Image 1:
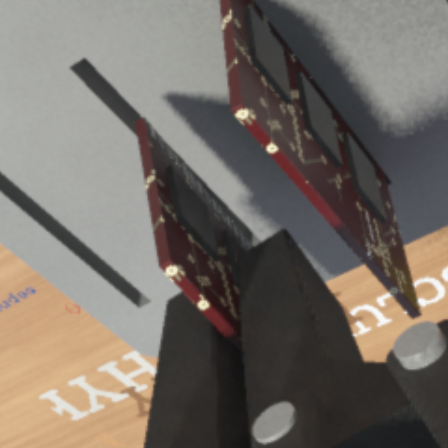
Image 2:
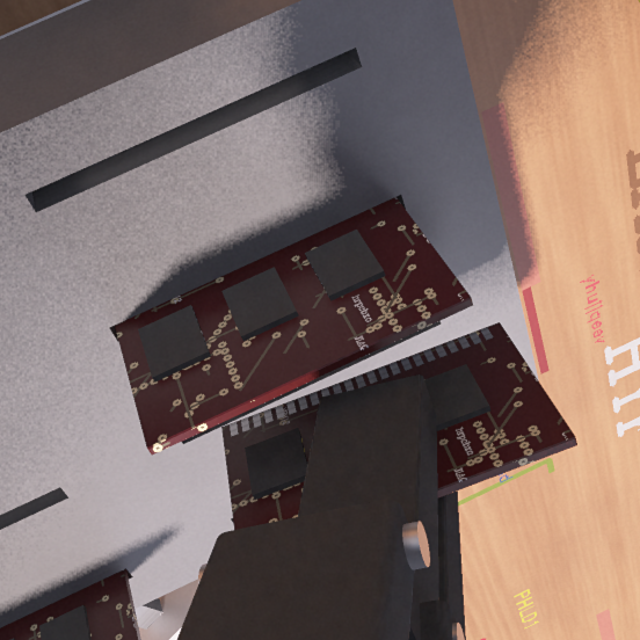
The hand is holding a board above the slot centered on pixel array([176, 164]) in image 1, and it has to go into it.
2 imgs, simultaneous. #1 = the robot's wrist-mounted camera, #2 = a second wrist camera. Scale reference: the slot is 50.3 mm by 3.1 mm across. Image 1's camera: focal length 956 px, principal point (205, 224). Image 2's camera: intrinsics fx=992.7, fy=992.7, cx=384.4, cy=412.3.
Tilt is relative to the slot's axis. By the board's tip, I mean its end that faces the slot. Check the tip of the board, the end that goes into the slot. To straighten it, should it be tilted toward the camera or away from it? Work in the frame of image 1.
Toward the camera
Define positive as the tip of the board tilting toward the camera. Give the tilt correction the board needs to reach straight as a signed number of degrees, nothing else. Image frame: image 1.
10
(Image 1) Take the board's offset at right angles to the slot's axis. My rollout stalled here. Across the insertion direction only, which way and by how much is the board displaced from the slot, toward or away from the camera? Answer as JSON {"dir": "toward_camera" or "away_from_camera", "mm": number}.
{"dir": "away_from_camera", "mm": 3.9}
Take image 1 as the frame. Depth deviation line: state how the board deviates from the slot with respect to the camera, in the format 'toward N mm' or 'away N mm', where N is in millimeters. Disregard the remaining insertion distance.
away 3.9 mm
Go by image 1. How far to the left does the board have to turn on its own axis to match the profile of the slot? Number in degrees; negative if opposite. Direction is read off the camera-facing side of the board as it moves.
1
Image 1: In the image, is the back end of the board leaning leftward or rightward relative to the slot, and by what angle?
Rightward, 6°
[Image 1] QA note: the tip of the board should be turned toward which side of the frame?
Right
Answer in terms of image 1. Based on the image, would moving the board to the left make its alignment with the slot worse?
No
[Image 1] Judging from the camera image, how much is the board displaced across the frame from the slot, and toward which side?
8.1 mm toward the right
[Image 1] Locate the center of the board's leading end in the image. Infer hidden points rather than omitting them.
(230, 226)
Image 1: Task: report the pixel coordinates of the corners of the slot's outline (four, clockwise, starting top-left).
(68, 67), (84, 57), (265, 245), (251, 252)
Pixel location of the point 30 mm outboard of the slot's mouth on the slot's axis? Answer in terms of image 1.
(181, 306)
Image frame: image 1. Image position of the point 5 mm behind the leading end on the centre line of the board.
(235, 244)
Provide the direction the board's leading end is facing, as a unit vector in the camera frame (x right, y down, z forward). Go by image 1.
[-0.14, -0.57, 0.81]
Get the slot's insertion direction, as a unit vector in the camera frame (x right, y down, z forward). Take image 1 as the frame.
[-0.05, -0.71, 0.70]
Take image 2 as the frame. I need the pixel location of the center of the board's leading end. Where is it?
(361, 377)
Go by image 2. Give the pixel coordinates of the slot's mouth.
(310, 377)
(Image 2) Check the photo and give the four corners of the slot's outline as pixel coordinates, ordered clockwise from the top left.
(175, 433), (437, 311), (441, 324), (183, 444)
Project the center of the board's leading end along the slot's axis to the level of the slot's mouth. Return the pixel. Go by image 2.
(341, 340)
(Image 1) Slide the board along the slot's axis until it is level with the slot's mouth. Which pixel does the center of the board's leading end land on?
(226, 179)
